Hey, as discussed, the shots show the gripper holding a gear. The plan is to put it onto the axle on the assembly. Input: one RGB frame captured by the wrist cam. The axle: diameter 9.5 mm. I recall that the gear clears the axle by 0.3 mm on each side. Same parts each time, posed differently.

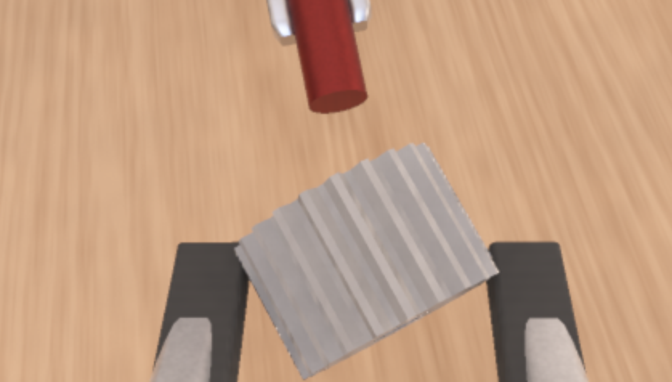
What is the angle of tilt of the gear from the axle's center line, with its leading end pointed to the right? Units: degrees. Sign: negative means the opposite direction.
-17
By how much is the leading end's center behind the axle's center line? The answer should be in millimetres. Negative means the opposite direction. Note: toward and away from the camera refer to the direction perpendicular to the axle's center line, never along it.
2.0
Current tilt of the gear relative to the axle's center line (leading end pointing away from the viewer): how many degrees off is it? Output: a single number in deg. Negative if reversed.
-3
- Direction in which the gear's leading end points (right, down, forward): [-0.47, -0.87, 0.13]
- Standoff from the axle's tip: 14.9 mm

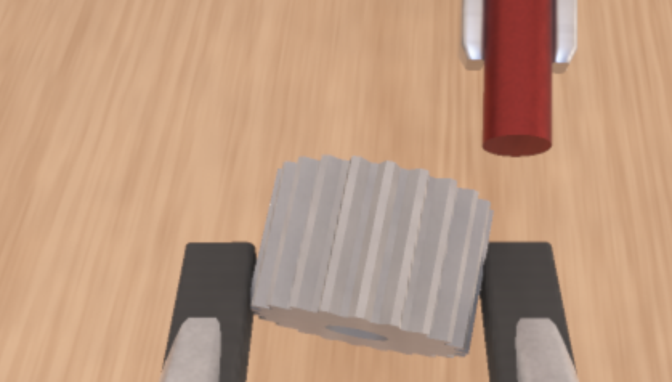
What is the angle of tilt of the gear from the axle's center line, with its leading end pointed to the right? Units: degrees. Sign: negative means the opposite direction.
8
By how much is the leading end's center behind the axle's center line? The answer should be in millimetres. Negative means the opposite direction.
16.4
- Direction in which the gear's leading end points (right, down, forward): [0.20, -0.96, 0.20]
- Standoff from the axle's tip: 2.7 mm

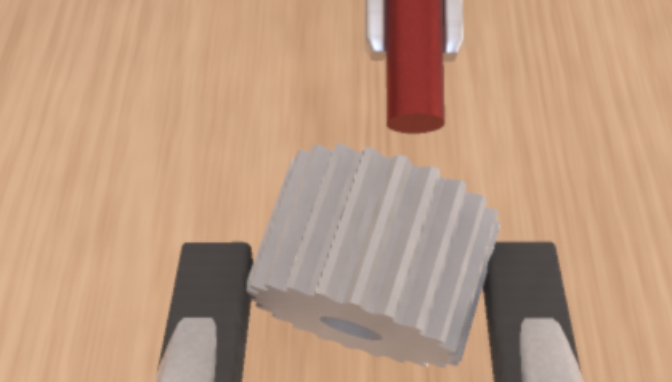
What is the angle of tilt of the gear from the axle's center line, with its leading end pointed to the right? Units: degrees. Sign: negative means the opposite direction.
17
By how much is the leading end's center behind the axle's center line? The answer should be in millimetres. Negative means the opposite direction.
-1.5
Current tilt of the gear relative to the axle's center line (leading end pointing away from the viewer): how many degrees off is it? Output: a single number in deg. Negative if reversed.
5
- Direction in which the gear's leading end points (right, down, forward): [0.31, -0.91, 0.26]
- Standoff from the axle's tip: 12.5 mm

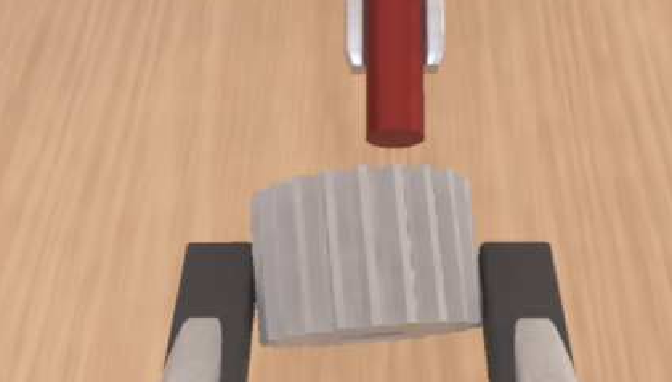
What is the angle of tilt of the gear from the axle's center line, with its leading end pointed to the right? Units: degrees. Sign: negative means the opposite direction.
-5
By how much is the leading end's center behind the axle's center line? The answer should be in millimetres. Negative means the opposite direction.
0.1
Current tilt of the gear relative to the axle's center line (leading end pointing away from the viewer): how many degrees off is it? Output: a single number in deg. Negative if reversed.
-2
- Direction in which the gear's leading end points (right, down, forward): [-0.09, -0.98, 0.17]
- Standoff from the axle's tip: 8.9 mm

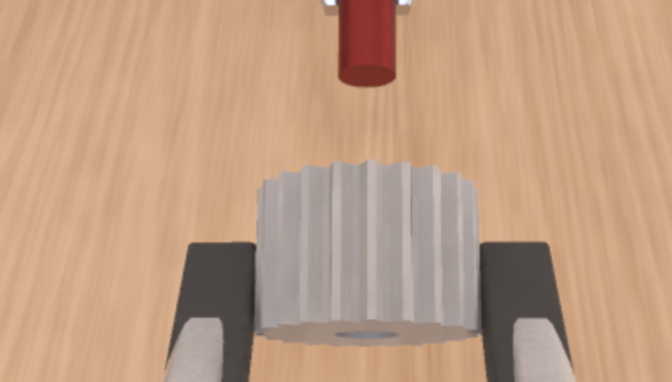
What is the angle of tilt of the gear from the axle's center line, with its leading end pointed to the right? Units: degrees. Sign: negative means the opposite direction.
0
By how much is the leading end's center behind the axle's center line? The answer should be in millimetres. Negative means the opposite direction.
0.0
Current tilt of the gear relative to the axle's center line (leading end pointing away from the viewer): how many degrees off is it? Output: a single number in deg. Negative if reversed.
0
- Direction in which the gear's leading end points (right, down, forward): [0.01, -0.98, 0.21]
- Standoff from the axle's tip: 19.5 mm

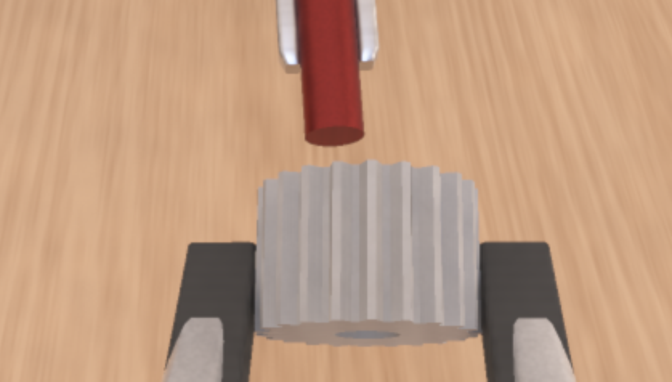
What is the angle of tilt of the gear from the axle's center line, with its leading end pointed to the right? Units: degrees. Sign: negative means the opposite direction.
4
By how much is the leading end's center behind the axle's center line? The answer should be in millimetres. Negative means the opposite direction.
1.8
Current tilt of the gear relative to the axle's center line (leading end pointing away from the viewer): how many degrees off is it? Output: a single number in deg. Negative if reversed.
0
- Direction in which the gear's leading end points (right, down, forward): [0.01, -0.98, 0.21]
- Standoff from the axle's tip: 9.1 mm

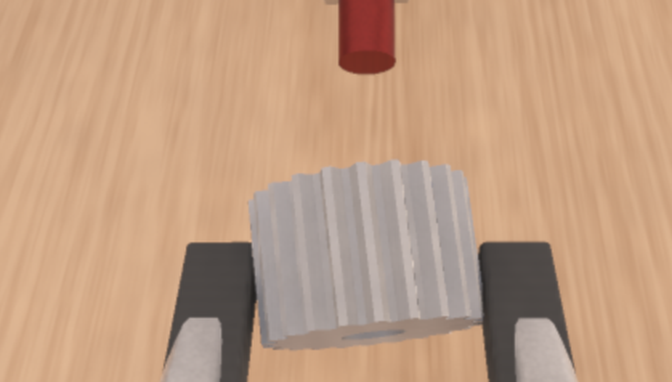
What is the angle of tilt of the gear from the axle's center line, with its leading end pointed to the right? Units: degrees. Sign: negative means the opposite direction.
-6
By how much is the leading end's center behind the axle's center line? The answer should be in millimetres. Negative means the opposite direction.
-1.5
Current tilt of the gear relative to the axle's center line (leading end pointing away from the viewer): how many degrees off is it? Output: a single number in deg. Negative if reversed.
-2
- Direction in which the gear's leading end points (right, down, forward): [-0.11, -0.97, 0.20]
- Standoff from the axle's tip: 22.7 mm

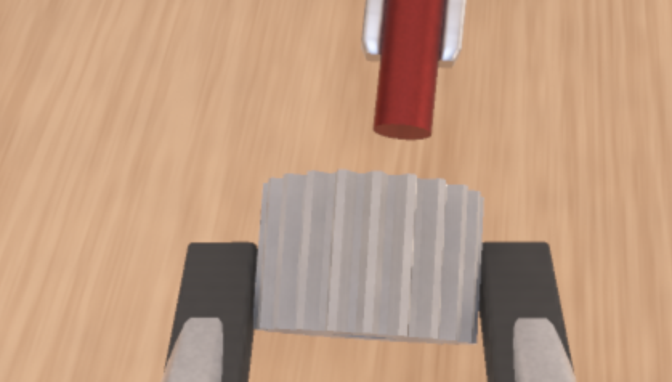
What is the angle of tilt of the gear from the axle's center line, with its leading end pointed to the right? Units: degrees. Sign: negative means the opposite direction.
-2
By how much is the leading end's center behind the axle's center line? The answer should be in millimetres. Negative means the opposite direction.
-2.3
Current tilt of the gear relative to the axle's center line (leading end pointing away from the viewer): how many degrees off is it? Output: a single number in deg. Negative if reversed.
0
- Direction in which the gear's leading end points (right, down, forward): [0.07, -0.99, 0.12]
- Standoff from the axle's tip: 10.8 mm
